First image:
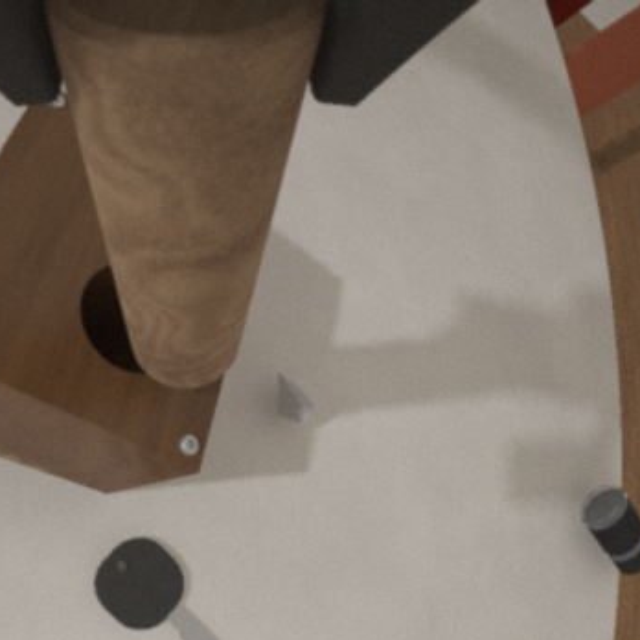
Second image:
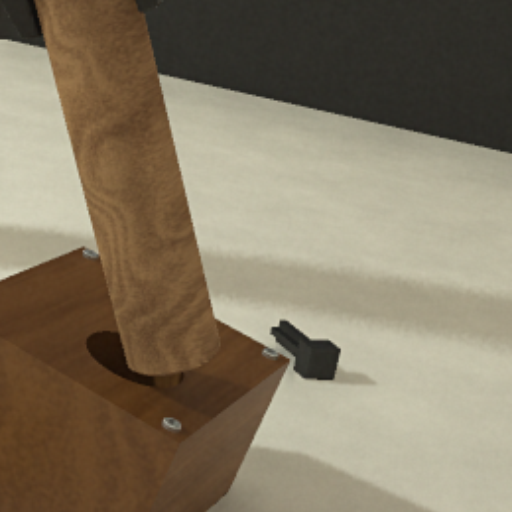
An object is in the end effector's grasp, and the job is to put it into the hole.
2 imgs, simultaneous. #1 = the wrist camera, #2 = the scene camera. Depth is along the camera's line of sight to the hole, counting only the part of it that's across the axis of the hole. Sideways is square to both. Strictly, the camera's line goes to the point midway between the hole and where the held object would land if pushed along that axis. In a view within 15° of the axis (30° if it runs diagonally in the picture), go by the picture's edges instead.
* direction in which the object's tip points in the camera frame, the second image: [0.27, 0.91, 0.31]
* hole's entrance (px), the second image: (134, 358)

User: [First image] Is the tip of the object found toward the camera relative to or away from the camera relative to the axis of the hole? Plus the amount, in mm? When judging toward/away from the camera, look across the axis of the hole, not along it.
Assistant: 4 mm away

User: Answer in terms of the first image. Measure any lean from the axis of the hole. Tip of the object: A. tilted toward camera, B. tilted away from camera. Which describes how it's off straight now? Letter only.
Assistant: B
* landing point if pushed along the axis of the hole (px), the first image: (168, 347)

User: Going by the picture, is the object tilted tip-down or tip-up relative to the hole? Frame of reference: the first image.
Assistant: tip-down
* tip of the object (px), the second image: (174, 357)
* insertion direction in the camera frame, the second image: [-0.30, 0.86, 0.42]
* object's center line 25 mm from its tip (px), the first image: (185, 300)
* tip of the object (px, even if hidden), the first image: (185, 338)
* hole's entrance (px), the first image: (134, 317)

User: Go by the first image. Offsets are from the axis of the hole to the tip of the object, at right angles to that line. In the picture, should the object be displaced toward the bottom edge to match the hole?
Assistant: No

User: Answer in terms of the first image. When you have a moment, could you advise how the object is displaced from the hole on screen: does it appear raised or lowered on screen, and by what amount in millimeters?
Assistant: Lowered, 11 mm
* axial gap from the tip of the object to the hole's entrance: 8 mm
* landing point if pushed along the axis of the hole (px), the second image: (164, 380)
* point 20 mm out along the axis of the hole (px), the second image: (159, 300)
